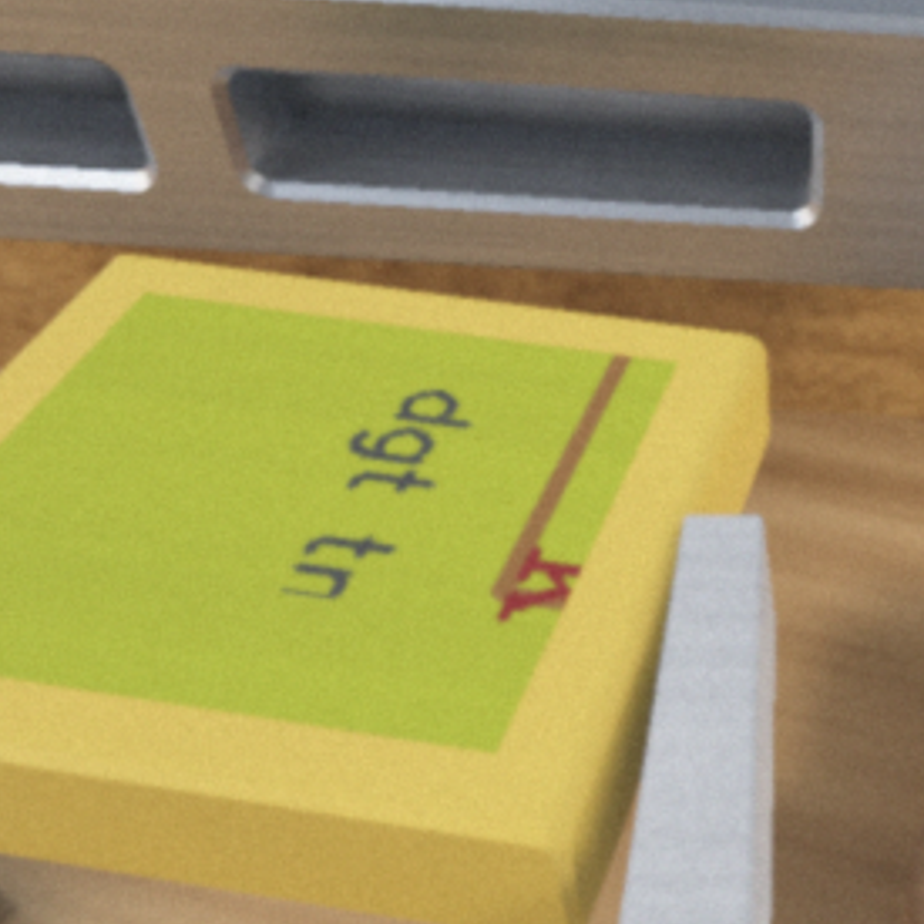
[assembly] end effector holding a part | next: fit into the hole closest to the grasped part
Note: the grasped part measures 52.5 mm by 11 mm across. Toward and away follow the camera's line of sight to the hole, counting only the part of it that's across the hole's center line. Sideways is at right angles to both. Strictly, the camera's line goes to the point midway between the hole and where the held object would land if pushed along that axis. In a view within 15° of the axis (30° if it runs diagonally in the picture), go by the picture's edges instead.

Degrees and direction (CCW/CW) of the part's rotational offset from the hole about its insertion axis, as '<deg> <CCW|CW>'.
2 CCW

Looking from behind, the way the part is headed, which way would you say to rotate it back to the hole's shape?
Clockwise.

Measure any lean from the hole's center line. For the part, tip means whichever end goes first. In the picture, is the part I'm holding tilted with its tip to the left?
No

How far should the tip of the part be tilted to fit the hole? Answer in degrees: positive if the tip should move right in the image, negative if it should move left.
-9°

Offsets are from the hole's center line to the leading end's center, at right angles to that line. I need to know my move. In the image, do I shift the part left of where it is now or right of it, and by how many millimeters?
Right of it, 1 mm

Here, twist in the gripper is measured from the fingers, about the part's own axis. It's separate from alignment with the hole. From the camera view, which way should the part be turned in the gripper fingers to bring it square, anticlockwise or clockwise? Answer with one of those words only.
anticlockwise

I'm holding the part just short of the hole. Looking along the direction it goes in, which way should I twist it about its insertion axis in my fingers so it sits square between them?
Counterclockwise

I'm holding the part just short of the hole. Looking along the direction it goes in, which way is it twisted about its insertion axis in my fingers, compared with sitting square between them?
Clockwise
